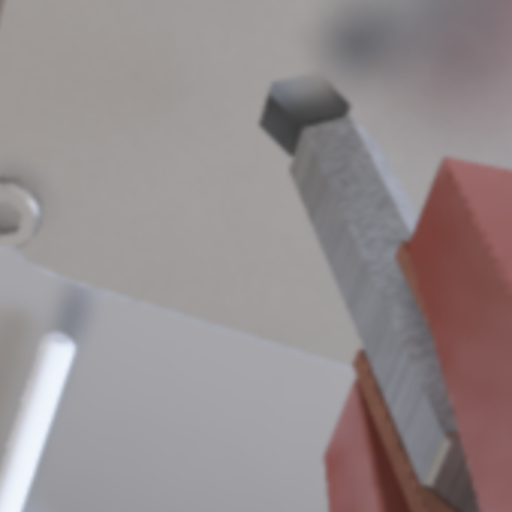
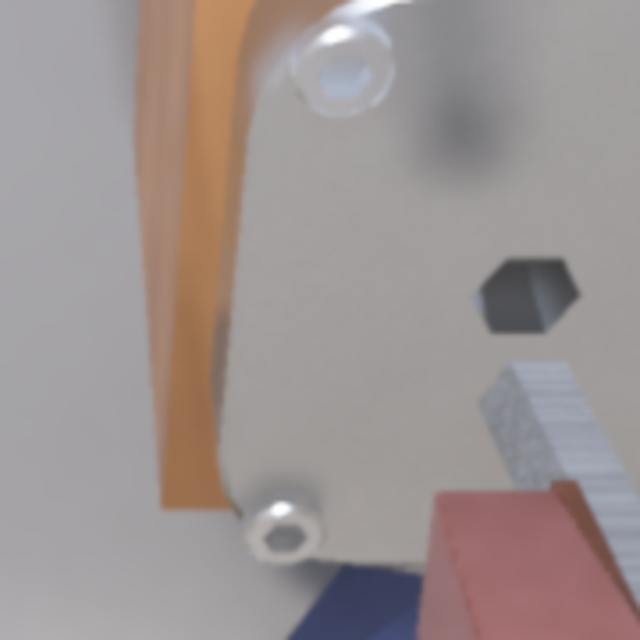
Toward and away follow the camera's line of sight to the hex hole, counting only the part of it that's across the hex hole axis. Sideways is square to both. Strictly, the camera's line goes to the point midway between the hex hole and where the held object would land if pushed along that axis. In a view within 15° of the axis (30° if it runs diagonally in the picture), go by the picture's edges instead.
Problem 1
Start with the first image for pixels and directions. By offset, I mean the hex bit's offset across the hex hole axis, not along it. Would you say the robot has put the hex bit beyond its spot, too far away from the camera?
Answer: No
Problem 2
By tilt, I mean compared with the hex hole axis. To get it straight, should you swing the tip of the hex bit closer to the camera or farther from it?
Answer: farther
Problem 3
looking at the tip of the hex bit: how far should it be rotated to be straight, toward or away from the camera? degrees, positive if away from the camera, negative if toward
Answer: +2°
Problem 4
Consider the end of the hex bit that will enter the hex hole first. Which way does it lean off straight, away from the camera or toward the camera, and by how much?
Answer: Toward the camera, 2°
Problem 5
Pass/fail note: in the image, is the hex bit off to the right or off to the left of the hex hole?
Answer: Off to the right
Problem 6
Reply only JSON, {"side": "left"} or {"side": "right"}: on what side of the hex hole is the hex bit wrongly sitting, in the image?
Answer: {"side": "right"}
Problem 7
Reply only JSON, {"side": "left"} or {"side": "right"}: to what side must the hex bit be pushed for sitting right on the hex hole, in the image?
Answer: {"side": "left"}
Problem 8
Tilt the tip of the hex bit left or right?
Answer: Right
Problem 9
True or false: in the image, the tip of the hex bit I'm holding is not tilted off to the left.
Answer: False
